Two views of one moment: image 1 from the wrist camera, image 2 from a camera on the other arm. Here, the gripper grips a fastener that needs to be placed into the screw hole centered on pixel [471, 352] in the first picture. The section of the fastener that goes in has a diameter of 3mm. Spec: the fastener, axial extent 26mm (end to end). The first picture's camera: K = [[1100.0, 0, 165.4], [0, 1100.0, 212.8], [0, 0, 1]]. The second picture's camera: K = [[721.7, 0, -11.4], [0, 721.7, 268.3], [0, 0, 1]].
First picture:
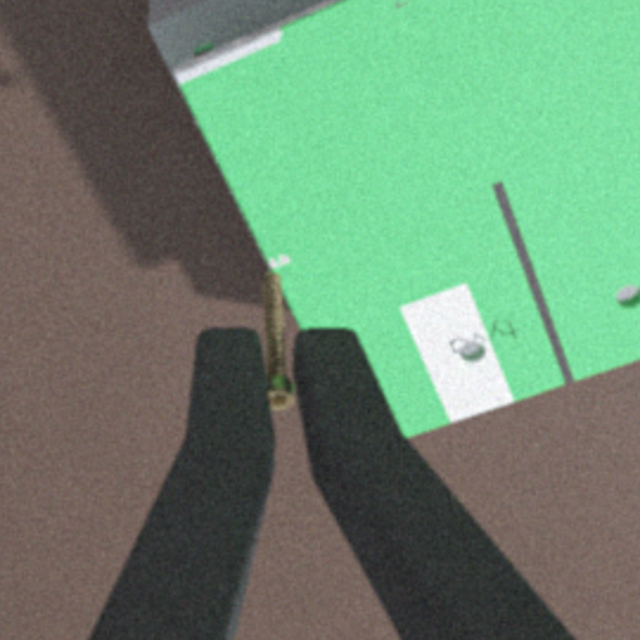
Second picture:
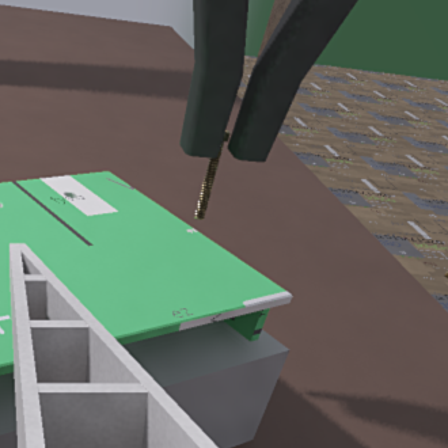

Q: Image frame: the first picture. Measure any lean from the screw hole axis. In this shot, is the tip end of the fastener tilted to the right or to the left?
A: It's tilted to the right.
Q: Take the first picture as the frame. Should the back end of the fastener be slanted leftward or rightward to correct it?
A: It should be slanted rightward.
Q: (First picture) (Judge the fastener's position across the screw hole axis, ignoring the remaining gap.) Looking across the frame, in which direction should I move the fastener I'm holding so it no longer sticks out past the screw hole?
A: To the right.
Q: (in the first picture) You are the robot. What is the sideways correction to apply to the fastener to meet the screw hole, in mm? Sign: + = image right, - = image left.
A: +28.2 mm
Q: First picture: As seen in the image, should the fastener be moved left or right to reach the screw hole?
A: Right
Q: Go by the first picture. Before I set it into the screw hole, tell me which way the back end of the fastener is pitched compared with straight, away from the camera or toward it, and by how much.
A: Away from the camera by 7.7°
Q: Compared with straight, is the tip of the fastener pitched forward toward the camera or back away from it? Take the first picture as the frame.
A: The tip is pitched forward toward the camera.
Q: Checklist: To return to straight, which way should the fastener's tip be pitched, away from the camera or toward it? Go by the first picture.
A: The tip should be pitched 7.7° away from the camera.
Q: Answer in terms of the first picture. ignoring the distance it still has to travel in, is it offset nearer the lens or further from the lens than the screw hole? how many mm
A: nearer the lens, 26.8 mm
